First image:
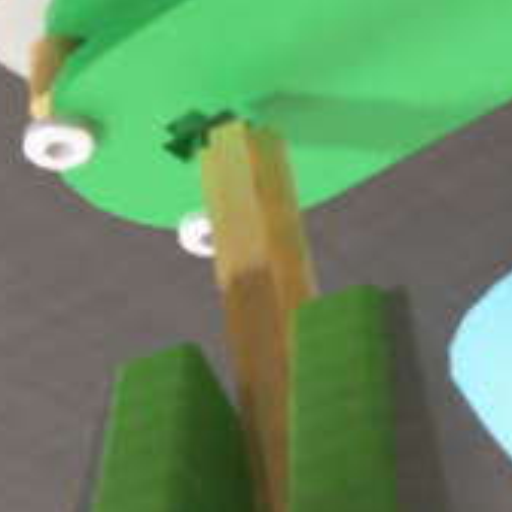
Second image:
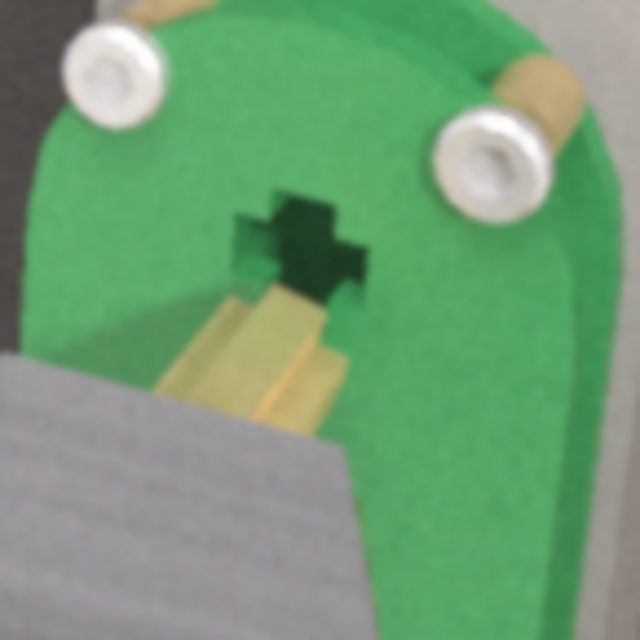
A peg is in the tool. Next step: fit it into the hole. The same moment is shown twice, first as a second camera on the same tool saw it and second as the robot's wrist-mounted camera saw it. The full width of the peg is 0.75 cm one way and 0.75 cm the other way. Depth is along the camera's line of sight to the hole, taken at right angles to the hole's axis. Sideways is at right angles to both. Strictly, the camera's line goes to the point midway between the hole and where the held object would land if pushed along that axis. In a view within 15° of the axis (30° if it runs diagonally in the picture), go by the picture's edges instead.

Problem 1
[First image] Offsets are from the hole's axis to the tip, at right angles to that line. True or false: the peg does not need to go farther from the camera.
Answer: False

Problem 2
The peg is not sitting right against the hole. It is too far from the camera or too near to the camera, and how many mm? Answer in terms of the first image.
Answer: Too near to the camera, by 2.6 mm.

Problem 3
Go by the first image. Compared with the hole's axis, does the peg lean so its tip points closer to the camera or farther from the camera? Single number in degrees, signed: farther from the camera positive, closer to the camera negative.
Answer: 1

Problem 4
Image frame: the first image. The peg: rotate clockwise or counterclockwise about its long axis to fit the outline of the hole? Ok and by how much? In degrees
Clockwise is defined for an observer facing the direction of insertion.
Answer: Counterclockwise, 15°

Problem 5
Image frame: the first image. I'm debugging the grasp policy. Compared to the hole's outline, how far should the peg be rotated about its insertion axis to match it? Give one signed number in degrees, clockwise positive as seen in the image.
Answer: -15°
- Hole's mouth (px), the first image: (206, 136)
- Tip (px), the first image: (241, 145)
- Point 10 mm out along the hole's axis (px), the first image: (219, 225)
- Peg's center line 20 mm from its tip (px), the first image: (278, 341)
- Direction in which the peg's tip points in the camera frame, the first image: [-0.11, -0.69, 0.71]
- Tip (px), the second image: (280, 350)
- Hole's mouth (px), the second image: (298, 260)
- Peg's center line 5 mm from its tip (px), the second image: (249, 392)
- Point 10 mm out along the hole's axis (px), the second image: (237, 335)
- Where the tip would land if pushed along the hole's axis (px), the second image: (301, 323)
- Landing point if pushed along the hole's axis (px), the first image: (235, 114)
